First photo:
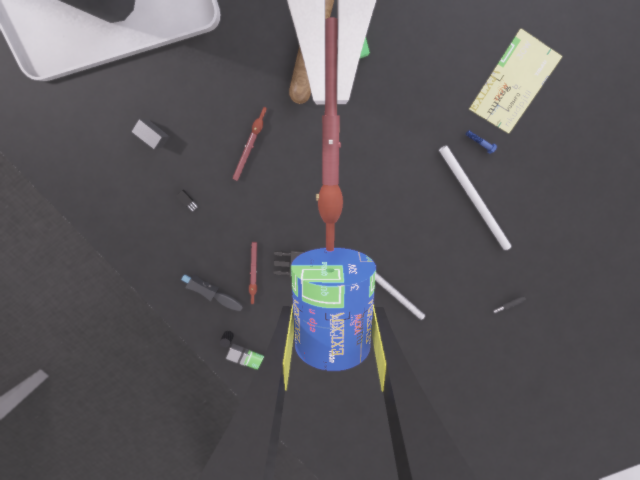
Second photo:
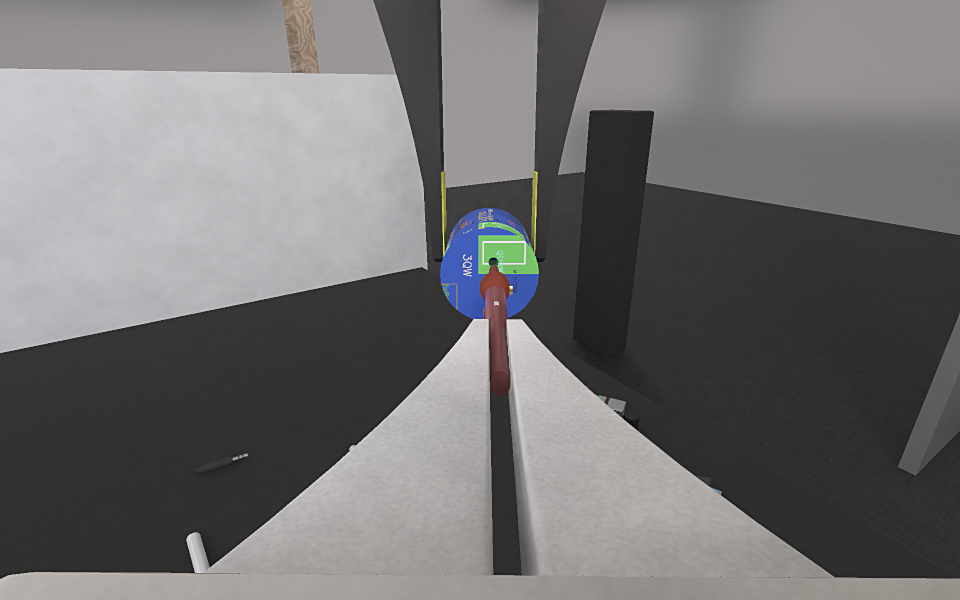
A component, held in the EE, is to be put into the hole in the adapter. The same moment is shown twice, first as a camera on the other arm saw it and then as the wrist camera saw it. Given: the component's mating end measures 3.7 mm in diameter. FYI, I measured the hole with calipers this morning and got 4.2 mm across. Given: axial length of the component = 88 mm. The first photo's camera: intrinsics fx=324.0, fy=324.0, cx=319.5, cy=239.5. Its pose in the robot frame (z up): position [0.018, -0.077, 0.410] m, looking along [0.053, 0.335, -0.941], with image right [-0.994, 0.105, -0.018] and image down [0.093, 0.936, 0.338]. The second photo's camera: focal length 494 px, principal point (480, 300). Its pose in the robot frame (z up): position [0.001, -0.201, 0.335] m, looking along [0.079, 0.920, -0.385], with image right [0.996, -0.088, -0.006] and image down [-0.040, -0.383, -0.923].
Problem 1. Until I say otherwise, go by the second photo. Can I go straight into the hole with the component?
Yes. It's lined up and straight, so guide it straight in.
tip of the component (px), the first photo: (330, 249)
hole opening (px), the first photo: (329, 270)
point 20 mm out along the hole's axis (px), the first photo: (330, 230)
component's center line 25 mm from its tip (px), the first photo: (330, 196)
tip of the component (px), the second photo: (493, 269)
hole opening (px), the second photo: (493, 262)
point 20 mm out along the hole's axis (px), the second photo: (494, 276)
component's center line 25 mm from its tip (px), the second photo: (495, 290)
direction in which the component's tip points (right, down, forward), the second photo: [0.01, -0.34, 0.94]
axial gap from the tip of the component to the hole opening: 10.4 mm
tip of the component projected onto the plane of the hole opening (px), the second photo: (493, 262)
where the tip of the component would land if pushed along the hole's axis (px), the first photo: (329, 270)
